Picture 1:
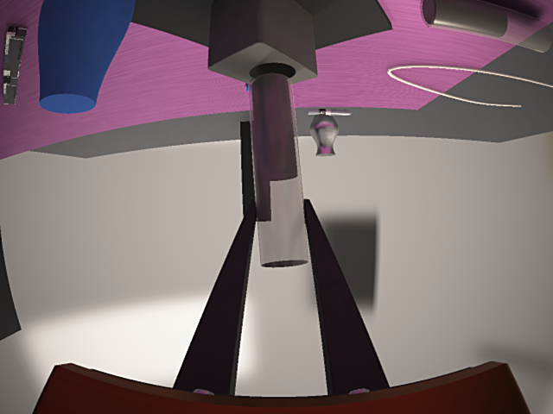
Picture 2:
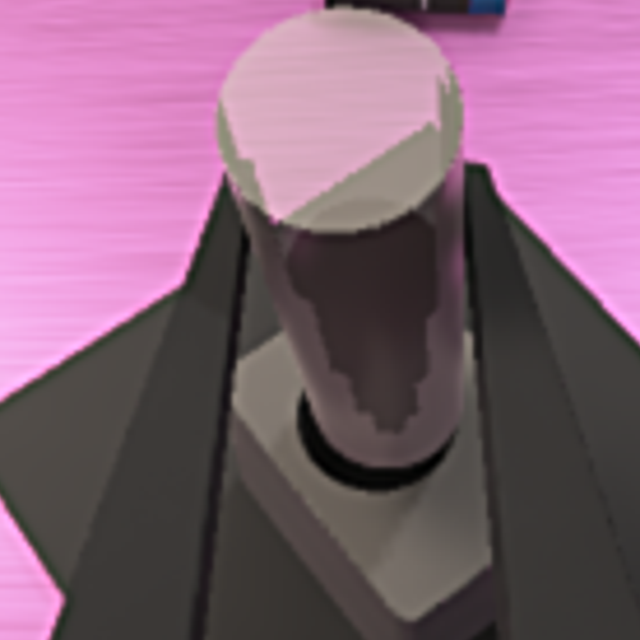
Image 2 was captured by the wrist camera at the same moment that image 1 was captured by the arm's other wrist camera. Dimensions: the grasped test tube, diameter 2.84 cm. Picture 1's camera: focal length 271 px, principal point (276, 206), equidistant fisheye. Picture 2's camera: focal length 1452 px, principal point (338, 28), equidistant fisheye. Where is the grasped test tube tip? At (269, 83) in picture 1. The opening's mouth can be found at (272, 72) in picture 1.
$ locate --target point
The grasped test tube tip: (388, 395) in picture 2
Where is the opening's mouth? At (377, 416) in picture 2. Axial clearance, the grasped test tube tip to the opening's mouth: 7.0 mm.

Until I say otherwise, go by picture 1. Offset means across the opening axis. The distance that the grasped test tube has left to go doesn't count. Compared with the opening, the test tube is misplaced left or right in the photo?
Left

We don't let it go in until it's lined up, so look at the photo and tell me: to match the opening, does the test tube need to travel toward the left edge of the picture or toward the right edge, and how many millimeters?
Toward the right edge, 2 mm

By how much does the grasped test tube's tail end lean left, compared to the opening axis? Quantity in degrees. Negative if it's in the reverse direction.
-2

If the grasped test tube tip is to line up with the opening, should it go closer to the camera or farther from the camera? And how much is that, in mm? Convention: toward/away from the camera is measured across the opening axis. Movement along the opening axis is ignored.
1 mm closer

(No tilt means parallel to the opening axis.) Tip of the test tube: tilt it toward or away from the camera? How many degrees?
Toward, 7°

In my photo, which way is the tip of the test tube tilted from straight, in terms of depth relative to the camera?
Away from the camera
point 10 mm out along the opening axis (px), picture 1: (273, 86)
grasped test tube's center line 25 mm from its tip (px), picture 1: (272, 116)
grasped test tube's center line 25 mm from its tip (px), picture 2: (381, 355)
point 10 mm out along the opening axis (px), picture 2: (376, 395)
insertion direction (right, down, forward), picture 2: [0.03, 0.61, 0.79]
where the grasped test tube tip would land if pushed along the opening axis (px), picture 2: (388, 409)
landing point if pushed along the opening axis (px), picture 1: (269, 73)

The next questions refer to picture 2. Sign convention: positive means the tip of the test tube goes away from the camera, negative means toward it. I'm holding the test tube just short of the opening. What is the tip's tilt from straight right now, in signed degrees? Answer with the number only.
7

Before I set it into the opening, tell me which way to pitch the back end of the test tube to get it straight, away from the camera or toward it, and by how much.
Away from the camera by 7°
